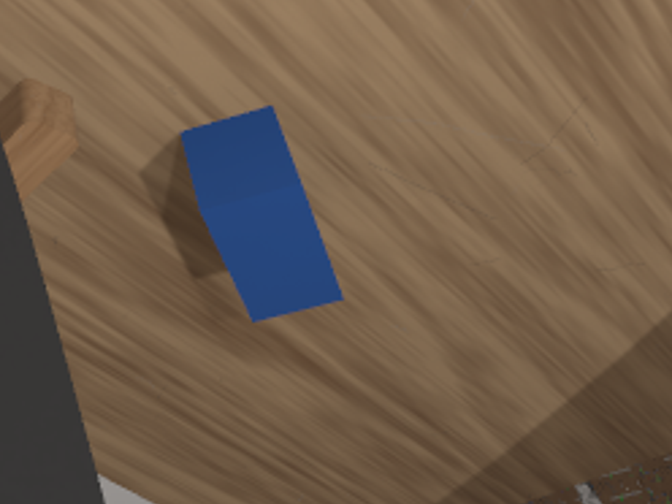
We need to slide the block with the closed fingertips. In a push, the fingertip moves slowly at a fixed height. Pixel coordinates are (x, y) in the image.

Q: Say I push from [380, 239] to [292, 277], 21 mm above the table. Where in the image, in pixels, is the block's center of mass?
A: [262, 216]

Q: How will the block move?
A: It slides, and turns clockwise by about 35° (seen from above).
